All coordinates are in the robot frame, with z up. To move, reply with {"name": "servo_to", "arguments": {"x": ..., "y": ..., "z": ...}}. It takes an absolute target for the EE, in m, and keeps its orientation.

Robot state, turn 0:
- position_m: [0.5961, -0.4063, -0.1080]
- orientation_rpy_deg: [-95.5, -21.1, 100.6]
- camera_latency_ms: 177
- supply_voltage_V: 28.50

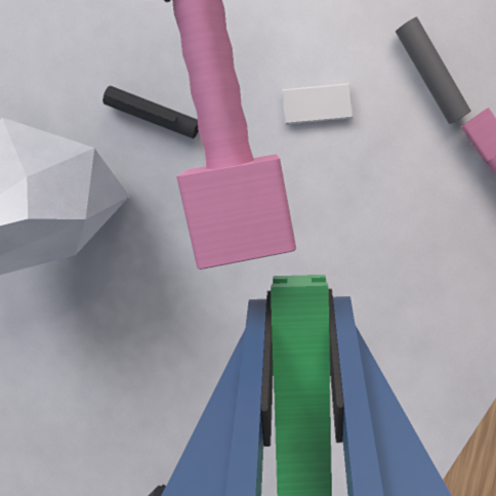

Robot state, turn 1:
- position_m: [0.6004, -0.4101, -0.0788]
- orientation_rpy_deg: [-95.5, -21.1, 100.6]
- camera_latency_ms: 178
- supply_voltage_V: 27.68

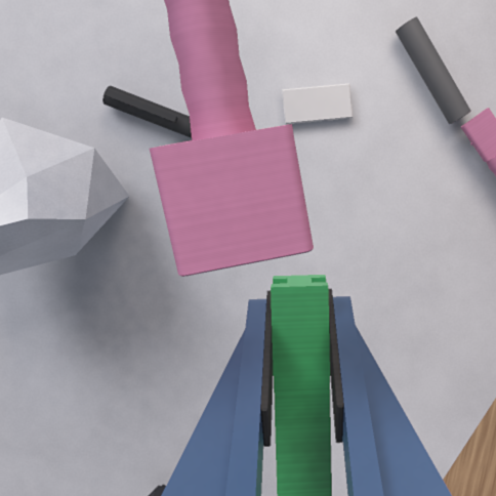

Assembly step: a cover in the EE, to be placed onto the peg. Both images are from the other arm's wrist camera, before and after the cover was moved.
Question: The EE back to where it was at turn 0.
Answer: {"name": "servo_to", "arguments": {"x": 0.5961, "y": -0.4063, "z": -0.1080}}
